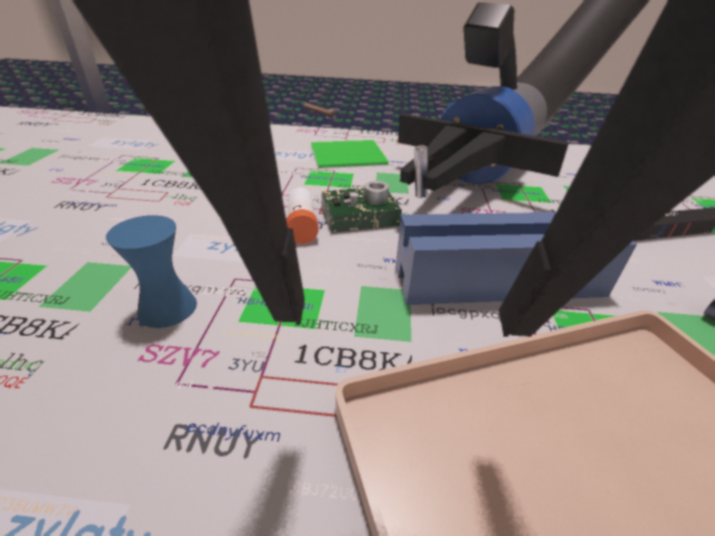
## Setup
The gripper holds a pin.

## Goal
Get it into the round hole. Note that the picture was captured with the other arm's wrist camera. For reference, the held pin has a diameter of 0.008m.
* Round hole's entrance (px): (376, 185)
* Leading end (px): (421, 196)
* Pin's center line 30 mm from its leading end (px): (420, 149)
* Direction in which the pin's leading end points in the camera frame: [0.09, 0.86, 0.51]
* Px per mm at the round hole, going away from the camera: 0.6
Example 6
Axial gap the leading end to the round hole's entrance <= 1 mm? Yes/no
Yes
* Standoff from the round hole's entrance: 1 mm
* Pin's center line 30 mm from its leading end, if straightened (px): (427, 150)
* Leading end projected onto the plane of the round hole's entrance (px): (421, 197)
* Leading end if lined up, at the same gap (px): (376, 184)
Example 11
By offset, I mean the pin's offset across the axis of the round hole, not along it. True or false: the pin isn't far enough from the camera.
True
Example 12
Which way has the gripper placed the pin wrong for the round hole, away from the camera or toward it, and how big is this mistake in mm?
Toward the camera, 12 mm.
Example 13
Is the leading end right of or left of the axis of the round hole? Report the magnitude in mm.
Right, 29 mm
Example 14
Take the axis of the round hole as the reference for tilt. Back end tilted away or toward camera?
away
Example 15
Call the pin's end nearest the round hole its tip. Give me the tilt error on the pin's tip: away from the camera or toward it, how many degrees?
Toward the camera, 5°
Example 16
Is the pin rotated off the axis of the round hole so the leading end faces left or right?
Right
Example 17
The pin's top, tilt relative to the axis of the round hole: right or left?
Left
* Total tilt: 9°
